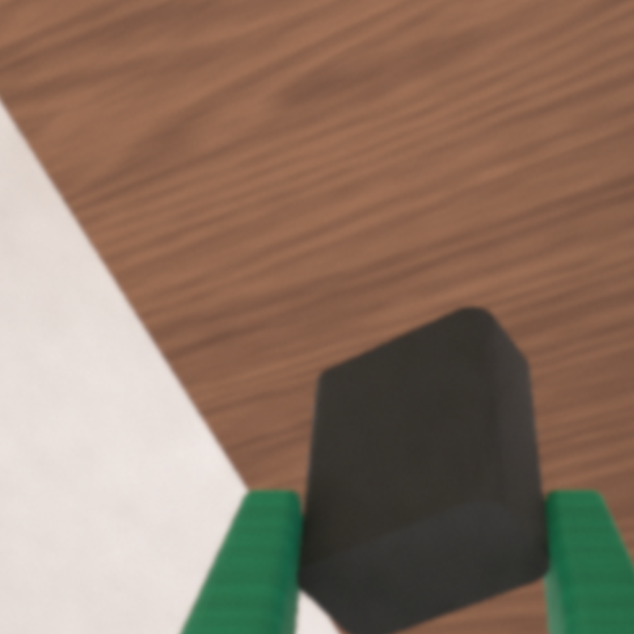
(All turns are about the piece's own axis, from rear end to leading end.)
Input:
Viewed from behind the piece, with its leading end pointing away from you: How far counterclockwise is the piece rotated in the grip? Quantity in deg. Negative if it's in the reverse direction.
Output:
31
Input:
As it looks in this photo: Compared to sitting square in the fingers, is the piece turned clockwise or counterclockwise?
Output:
counterclockwise
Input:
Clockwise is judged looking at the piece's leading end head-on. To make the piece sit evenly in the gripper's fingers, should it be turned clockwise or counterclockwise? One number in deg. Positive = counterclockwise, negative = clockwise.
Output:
31
